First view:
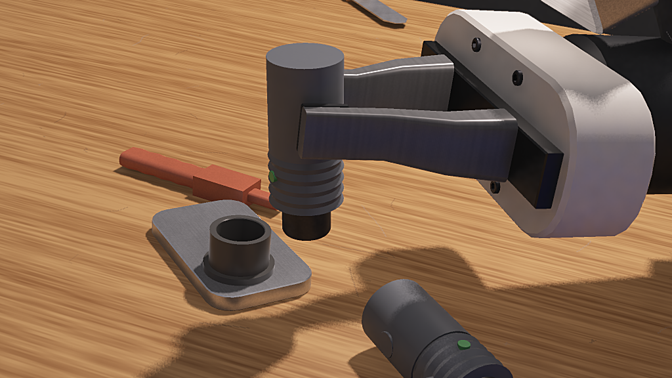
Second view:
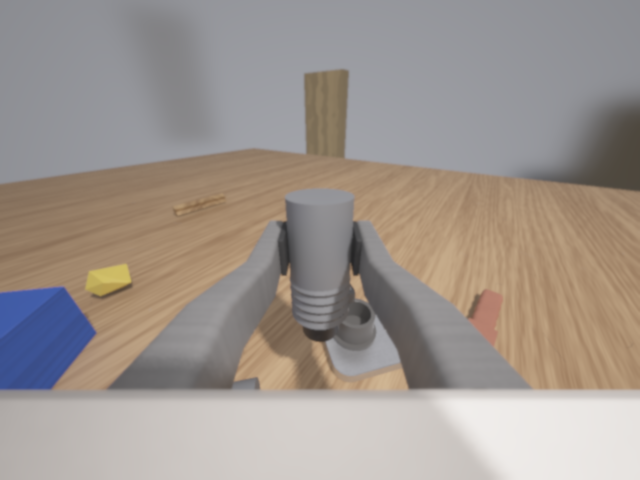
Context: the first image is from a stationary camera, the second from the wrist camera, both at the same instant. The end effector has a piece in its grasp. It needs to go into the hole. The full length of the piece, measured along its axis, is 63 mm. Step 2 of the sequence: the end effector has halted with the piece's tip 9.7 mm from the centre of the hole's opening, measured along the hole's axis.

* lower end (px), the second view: (320, 328)
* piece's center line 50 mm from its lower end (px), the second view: (319, 229)
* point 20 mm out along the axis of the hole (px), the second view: (358, 284)
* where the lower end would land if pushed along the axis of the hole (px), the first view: (304, 253)
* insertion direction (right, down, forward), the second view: [0.00, 0.87, 0.49]
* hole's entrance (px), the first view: (240, 229)
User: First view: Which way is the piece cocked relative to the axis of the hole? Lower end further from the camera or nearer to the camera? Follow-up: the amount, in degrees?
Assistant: further, 1°
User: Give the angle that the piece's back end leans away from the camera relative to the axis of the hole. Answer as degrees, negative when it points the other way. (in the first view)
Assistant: -1
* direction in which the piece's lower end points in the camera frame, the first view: [-0.01, 0.89, 0.46]
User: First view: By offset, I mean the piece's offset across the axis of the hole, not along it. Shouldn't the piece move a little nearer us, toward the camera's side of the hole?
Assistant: No
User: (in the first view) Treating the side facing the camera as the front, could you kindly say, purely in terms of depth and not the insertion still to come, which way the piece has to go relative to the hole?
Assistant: Toward the back
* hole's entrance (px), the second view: (355, 312)
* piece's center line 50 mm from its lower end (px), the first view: (305, 93)
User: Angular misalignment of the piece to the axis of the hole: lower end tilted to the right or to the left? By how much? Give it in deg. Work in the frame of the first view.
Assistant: right, 5°
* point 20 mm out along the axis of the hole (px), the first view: (242, 179)
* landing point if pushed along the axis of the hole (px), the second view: (320, 341)
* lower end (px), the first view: (306, 229)
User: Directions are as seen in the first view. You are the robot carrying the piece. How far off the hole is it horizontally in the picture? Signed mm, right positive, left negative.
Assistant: +23 mm
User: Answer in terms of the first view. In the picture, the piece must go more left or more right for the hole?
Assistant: More left
